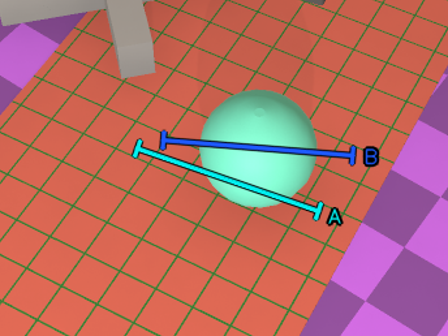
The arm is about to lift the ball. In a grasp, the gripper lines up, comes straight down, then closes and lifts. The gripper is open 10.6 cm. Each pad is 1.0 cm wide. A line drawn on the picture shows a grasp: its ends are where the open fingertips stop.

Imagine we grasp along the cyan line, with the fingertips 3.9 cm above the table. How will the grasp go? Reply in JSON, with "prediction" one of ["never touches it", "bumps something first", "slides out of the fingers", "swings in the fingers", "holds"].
{"prediction": "slides out of the fingers"}
